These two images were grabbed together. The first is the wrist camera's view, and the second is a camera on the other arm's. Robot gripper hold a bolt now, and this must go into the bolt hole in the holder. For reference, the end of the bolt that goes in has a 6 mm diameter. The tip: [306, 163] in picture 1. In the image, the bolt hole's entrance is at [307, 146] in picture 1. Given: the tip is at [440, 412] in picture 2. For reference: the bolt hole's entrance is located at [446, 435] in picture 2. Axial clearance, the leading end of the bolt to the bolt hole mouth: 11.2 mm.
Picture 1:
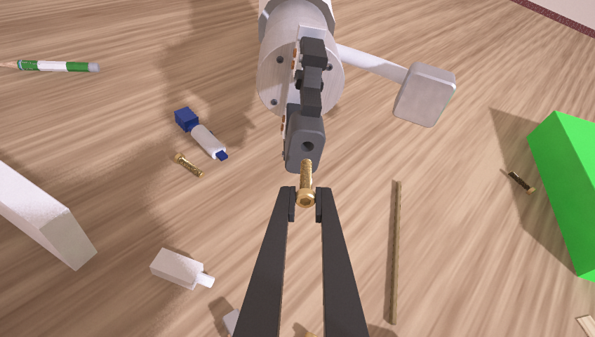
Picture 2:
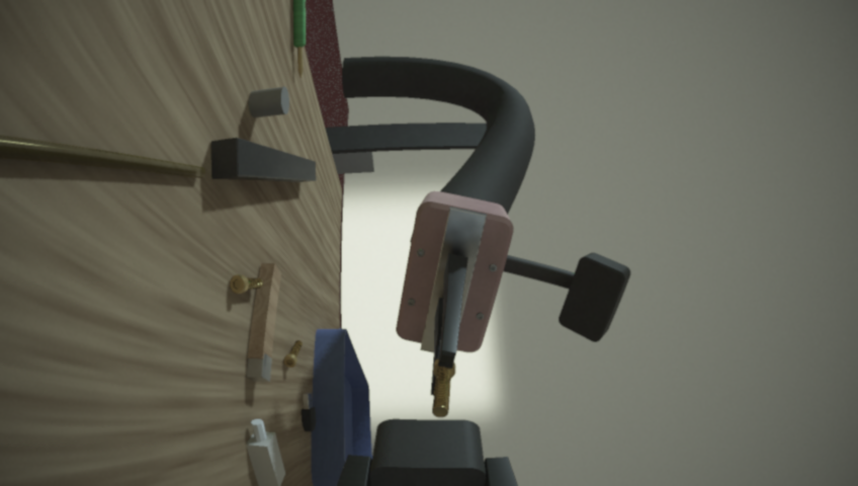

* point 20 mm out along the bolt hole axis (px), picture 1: [309, 172]
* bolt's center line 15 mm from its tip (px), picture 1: [305, 181]
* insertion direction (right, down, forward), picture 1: [-0.03, -0.69, 0.72]
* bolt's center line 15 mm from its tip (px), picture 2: [442, 385]
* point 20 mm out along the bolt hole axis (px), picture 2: [444, 393]
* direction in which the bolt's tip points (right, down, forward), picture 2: [-0.09, 0.28, -0.96]
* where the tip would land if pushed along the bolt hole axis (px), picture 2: [440, 437]
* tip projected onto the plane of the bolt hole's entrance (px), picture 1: [305, 149]

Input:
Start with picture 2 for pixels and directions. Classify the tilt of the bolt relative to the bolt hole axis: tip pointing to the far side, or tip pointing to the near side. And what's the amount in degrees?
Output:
5° to the near side

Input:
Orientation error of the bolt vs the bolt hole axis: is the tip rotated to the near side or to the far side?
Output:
near side

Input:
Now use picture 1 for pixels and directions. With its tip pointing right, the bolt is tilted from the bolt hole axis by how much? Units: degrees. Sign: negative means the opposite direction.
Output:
+4

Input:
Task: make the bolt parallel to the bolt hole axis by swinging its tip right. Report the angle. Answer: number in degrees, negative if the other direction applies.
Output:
-4
